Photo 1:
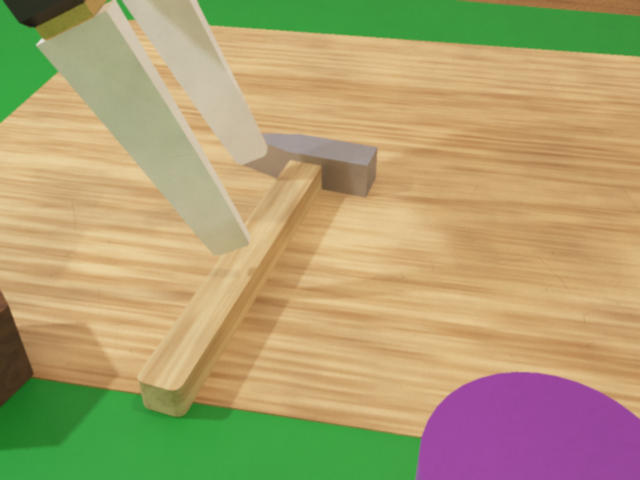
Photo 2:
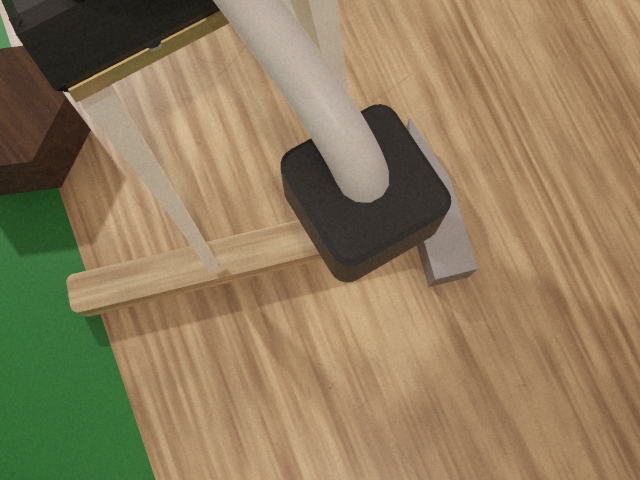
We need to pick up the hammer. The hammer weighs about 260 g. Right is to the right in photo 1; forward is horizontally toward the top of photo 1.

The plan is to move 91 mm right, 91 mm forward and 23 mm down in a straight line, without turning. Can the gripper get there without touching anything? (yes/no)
no
